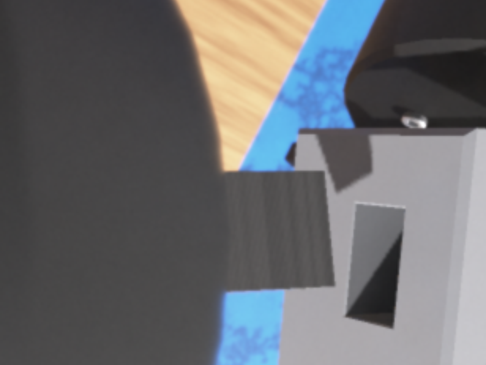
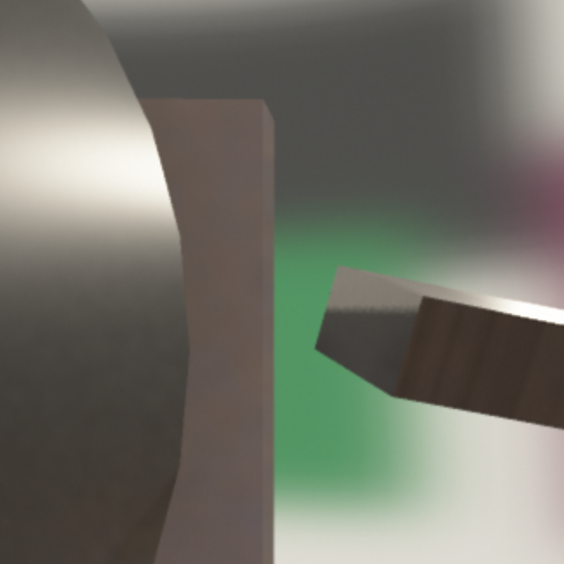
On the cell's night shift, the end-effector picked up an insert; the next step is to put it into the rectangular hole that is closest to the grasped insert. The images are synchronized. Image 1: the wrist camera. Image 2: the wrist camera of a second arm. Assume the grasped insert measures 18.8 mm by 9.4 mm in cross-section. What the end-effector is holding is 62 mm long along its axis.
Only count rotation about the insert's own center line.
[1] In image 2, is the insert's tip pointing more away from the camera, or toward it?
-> toward
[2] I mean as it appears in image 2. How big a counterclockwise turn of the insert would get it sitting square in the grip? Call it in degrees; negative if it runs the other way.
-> 6
